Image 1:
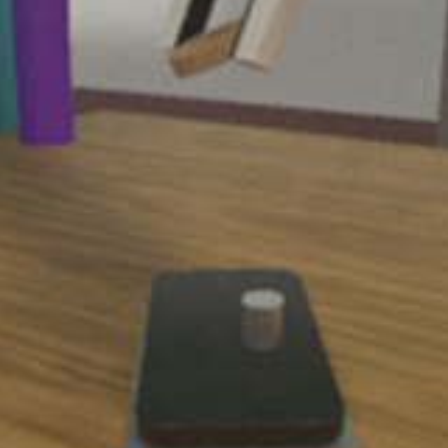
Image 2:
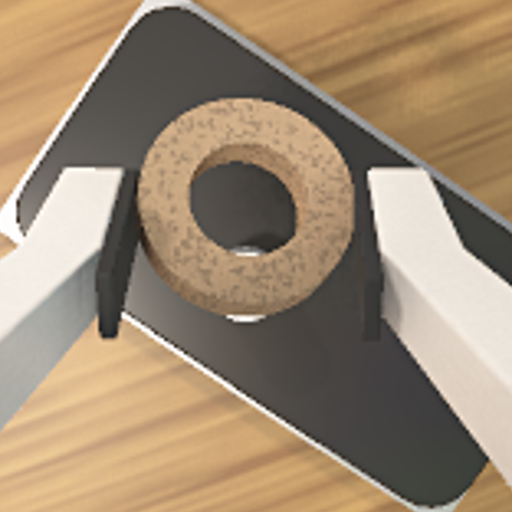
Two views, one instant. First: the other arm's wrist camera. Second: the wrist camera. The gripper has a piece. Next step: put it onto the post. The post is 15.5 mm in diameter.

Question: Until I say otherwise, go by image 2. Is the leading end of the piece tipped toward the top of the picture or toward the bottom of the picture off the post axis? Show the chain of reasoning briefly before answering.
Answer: Leading end at (240, 215)
10 mm back along its center line: (252, 190)
If it were straight, that would be at (239, 218)
The difference has a component of 27.7 px toward the top of the picture
At about 7.34 px/mm, that's 27.7 / 7.34 = 3.8 mm
Its tail end leans asin(3.8 / 10) = 22° that way, so its leading end points toward the bottom of the picture
Final answer: down

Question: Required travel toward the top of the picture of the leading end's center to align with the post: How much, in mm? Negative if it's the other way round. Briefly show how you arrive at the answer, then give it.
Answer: Leading end at (240, 215), post at (245, 286)
Gap along the axis ≈ 90.9 mm
Pushed straight on, it lands at (248, 198)
Its miss has a component of 88.5 px toward the top of the picture
Scale that way ≈ 4.51 px/mm
Offset = 88.5 / 4.51 = 19.6 mm
Final answer: -19.6

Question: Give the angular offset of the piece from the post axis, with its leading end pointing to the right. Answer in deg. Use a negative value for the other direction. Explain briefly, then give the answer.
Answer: Leading end at (240, 215)
10 mm back along its center line: (252, 190)
If it were straight, that would be at (239, 218)
The difference has a component of 12.8 px to the right
At about 7.34 px/mm, that's 12.8 / 7.34 = 1.7 mm
Its tail end leans asin(1.7 / 10) = 10° that way, so its leading end points to the left
Final answer: -10

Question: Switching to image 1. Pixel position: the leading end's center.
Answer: (218, 56)

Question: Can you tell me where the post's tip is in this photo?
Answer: (262, 299)

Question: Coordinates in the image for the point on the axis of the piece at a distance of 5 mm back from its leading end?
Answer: (212, 43)

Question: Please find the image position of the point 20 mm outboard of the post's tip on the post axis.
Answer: (263, 248)

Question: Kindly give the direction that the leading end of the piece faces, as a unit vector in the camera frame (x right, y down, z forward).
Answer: [0.41, 0.85, 0.33]

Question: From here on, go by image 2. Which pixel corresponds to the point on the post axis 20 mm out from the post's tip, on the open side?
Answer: (243, 296)

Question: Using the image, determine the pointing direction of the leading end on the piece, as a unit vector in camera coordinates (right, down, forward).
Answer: [-0.19, 0.36, 0.91]

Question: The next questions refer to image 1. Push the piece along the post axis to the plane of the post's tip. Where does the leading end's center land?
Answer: (219, 311)
